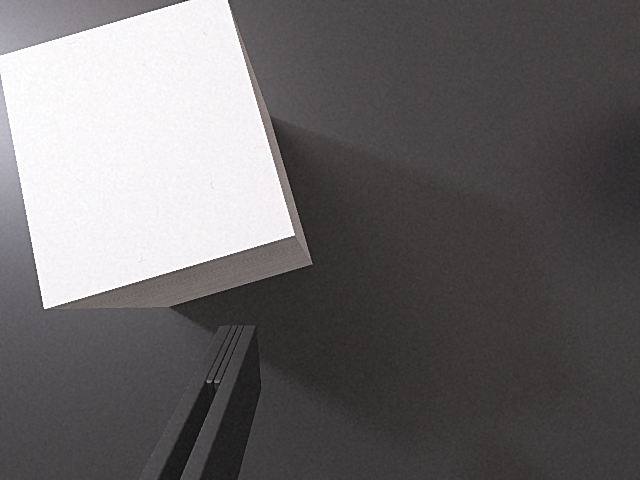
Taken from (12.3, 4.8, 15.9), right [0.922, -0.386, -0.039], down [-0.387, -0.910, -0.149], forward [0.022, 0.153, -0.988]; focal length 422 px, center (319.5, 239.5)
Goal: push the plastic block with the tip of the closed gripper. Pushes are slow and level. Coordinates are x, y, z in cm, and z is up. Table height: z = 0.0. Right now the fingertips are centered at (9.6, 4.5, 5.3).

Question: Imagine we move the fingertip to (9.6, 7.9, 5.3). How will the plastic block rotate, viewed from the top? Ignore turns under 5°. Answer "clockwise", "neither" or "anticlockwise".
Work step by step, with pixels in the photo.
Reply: The push goes from (241, 357) to (193, 232).
In the photo, it goes mostly up.
The center of mass is at (190, 183). Projected to the push's height, it's at (165, 163).
The push's line passes through the center of mass.
Pushing up, through the center of mass, slides it with almost no turn.
Answer: neither

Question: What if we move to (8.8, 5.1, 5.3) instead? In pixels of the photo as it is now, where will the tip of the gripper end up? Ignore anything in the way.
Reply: (199, 346)

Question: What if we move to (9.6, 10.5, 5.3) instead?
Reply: (160, 142)

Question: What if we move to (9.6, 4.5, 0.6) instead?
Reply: (271, 341)
